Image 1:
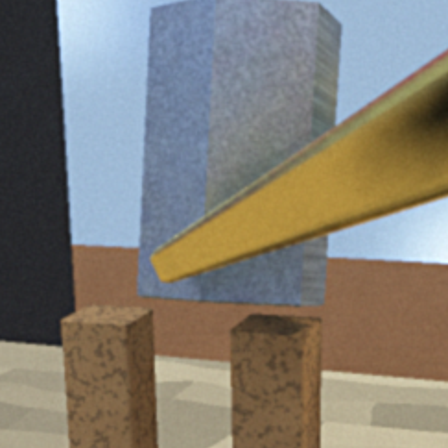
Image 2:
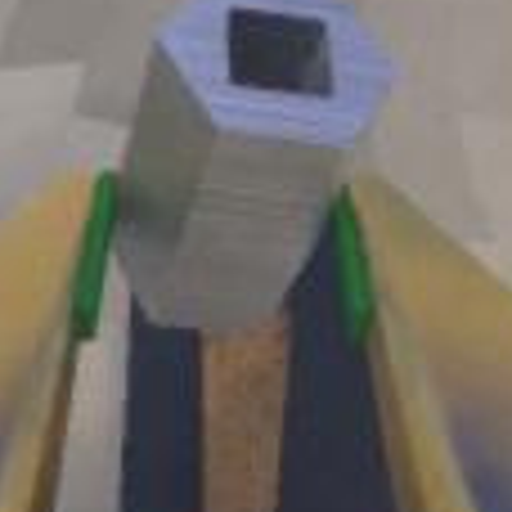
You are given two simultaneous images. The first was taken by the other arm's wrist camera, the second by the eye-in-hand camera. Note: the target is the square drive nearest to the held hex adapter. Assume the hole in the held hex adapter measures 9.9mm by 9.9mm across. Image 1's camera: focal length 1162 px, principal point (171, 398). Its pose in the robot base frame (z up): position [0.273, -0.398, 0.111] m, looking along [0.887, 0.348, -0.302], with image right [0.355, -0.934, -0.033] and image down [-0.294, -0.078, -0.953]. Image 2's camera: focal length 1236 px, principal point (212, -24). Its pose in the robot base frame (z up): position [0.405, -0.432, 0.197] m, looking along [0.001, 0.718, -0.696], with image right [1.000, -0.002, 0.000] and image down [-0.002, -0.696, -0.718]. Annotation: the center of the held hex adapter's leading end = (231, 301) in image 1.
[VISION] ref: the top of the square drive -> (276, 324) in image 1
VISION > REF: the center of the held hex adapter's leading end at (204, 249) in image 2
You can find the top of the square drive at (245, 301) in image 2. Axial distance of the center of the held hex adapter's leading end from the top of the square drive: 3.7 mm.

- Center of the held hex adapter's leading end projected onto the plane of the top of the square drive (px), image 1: (232, 331)
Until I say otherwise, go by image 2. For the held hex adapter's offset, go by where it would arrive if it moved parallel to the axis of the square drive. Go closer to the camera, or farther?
Closer.
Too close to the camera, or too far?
Too far.
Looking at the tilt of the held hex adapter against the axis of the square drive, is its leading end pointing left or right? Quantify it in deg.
Left, 12°
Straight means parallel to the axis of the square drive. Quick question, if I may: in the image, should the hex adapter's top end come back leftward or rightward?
It should come back 12° leftward.
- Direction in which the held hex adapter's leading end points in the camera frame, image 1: [-0.05, 0.99, 0.11]
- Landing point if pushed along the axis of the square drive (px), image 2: (205, 267)
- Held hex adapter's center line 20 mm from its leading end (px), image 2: (246, 140)
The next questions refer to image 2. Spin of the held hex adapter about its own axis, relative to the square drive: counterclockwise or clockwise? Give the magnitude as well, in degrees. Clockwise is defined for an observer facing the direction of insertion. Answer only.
0°
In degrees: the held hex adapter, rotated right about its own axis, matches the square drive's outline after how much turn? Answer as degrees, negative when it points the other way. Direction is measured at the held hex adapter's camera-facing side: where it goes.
0
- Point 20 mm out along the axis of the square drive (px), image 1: (275, 161)
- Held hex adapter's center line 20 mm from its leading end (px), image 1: (241, 133)
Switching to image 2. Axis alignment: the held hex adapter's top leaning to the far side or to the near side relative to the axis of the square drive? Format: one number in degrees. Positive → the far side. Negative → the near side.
0
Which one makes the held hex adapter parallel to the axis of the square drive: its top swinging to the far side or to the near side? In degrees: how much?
0°
